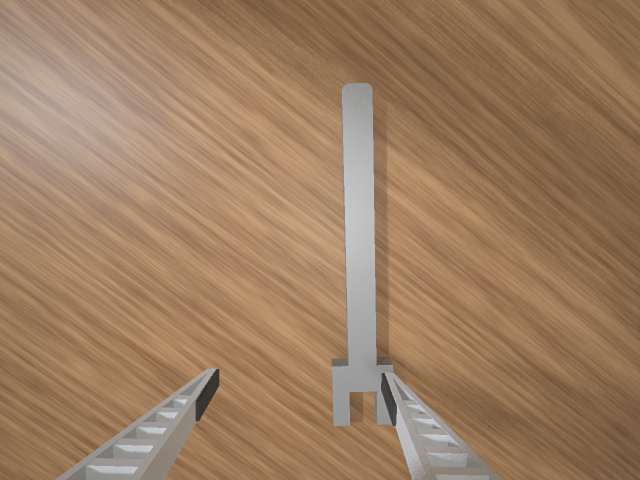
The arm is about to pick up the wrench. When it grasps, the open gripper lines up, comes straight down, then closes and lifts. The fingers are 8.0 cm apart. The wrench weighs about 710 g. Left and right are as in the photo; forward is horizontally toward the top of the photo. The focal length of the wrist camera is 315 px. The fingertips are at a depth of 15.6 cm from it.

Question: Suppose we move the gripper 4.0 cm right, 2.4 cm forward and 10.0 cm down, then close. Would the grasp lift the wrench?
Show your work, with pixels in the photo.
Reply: Open fingertips: (308, 280) and (408, 283)
Their height above the table: 0.8 cm
Way in: clear.
The fingers overlap it by 0.5 cm from their tips.
Width at the pads: 2.2 cm
Once gripped, the pads press on it head-on.
Weight: about 710 g
Center of mass: (359, 278), 0.3 cm horizontally from the middle of where it's gripped
The pads can hold that.
Answer: Yes.

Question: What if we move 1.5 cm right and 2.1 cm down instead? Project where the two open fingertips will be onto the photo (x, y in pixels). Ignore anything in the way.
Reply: (258, 357) and (401, 360)

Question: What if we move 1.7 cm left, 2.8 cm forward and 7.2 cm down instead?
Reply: (227, 285) and (339, 288)
